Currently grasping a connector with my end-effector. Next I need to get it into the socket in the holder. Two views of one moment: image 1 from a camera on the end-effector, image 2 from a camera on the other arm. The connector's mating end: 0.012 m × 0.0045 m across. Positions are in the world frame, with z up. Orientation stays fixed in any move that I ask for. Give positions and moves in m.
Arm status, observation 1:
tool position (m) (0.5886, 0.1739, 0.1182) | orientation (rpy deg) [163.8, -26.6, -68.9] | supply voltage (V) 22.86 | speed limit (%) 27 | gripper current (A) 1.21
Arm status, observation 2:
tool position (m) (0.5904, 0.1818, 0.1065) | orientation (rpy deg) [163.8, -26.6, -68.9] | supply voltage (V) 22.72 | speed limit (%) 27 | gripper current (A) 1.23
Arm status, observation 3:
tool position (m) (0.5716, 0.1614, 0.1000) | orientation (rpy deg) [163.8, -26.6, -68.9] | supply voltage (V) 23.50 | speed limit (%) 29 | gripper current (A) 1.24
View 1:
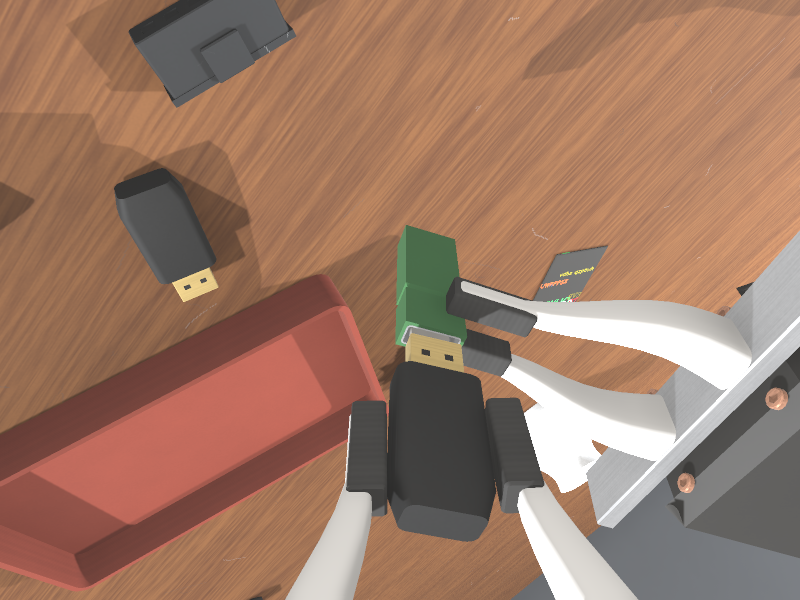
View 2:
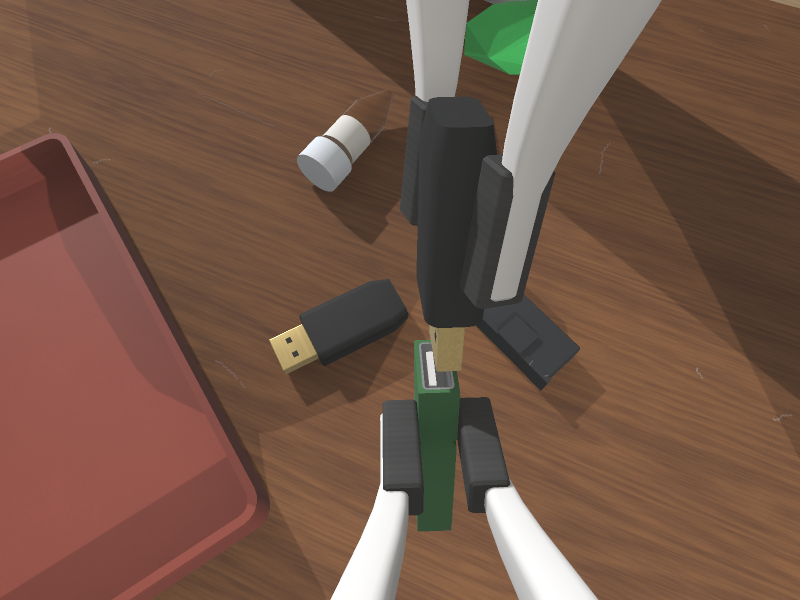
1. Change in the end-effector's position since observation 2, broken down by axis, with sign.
(-0.0188, -0.0204, -0.0065)

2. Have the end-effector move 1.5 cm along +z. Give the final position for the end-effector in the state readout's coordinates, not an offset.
(0.5716, 0.1614, 0.1150)
